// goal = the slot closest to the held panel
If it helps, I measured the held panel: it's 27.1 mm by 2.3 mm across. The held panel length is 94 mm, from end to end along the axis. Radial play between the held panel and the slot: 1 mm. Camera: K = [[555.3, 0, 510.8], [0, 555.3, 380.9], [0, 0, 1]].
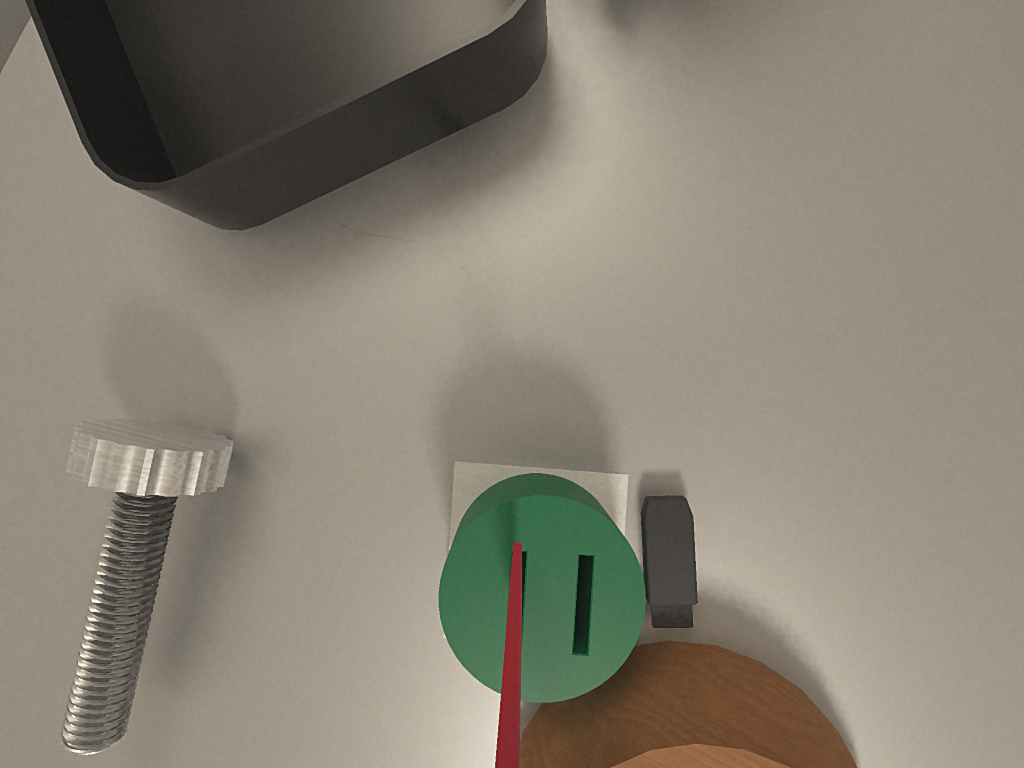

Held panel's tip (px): (517, 591)
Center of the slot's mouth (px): (516, 600)
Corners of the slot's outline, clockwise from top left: (512, 551), (526, 551), (520, 650), (505, 649)
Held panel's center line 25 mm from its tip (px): (515, 632)
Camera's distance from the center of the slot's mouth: 17.7 cm
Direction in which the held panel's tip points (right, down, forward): [0.03, 0.00, 1.00]
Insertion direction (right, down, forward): [0.00, 0.00, 1.00]
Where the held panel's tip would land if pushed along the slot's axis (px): (517, 577)
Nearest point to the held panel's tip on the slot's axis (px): (516, 616)
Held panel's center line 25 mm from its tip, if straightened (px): (518, 632)
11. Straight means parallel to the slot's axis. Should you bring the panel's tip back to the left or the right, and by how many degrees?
The left, 2°
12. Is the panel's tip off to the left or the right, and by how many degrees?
The right, 2°
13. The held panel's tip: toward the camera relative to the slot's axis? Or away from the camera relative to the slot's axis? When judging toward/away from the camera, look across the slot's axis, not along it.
Toward
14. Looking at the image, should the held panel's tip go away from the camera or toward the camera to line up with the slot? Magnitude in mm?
6.9 mm away
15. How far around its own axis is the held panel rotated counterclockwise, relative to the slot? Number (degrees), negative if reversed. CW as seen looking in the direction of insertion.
4
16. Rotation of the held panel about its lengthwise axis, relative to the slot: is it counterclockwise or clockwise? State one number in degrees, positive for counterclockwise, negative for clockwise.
4
